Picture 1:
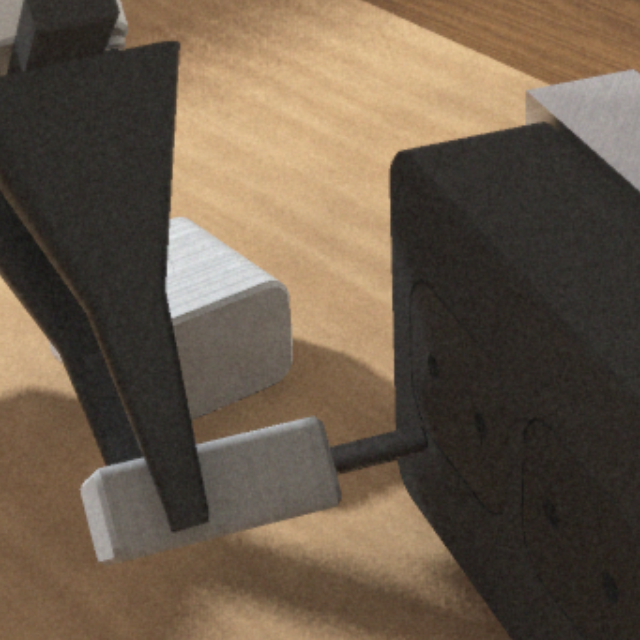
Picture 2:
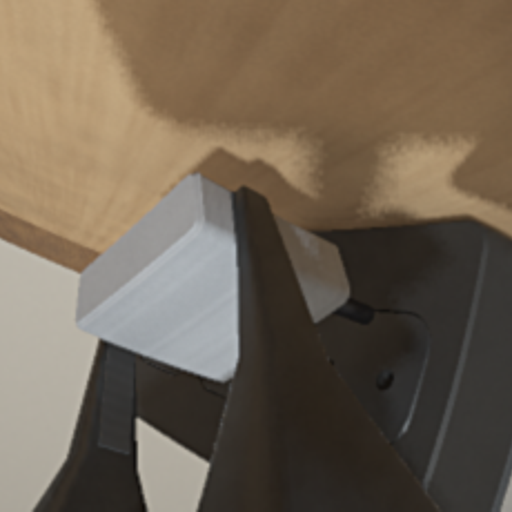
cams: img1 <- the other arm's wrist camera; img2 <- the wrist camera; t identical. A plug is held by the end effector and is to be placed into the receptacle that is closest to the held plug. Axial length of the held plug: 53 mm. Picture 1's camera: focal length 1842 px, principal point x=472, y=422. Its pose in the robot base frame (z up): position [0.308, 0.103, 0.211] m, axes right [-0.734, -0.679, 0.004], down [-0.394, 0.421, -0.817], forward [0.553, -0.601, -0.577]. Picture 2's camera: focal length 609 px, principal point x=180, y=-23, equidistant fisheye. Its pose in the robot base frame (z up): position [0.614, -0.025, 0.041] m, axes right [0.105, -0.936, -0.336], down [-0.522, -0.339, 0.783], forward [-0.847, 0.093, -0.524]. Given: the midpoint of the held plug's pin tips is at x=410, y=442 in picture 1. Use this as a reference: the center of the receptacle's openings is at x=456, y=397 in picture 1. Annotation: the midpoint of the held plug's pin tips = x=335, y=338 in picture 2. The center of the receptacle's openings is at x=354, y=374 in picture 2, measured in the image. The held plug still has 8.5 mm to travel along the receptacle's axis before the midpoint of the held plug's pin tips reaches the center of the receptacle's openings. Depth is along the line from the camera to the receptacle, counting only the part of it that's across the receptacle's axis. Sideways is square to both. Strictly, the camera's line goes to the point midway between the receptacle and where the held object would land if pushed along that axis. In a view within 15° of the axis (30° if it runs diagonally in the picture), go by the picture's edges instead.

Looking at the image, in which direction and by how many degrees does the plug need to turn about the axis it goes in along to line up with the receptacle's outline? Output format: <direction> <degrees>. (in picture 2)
clockwise 39.2

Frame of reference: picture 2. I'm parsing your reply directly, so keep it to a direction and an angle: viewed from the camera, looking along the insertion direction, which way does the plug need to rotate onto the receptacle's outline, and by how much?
clockwise 39.2°

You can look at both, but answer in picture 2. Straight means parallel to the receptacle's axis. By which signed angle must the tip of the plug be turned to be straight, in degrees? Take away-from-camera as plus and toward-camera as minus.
-3.3°
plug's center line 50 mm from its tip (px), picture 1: x=113, y=517
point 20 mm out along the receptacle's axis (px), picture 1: x=344, y=425
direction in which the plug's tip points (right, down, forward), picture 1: [0.93, -0.23, 0.28]
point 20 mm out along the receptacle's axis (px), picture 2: x=286, y=356
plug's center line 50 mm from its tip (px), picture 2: x=143, y=259
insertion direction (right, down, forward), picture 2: [0.82, 0.51, 0.24]
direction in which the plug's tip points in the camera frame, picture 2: [0.78, 0.56, 0.27]
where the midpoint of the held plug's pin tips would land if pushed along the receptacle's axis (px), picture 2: x=361, y=346
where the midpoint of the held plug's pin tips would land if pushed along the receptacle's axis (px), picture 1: x=457, y=430
